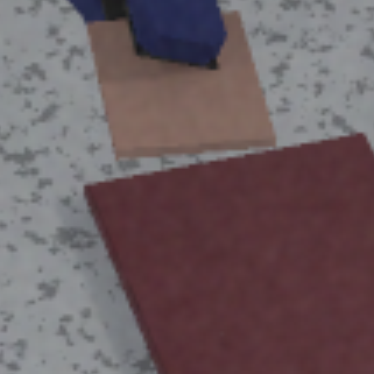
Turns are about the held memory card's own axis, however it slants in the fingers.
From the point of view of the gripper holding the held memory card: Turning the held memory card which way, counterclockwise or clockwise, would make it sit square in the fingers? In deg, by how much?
counterclockwise, 17.8 degrees
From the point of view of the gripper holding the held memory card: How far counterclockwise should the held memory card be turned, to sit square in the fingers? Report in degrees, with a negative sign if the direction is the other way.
17.8
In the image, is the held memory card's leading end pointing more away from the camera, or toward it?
toward
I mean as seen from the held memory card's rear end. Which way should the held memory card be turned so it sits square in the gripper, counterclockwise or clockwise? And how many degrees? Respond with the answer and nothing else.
counterclockwise, 17.8 degrees
